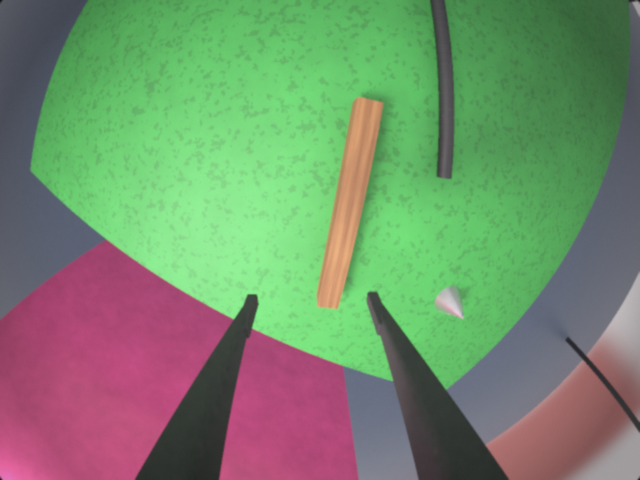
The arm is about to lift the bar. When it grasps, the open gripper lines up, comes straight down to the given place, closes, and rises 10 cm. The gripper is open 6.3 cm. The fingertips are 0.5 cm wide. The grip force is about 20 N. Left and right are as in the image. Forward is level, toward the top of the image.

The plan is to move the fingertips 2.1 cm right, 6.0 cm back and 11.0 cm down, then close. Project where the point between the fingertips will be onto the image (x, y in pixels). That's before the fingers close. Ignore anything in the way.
(331, 284)

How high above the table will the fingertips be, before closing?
1.9 cm

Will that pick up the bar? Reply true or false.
true

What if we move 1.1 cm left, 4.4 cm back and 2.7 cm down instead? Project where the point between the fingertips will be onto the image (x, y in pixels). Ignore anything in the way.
(298, 325)

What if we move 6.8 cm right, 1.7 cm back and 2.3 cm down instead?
(405, 295)
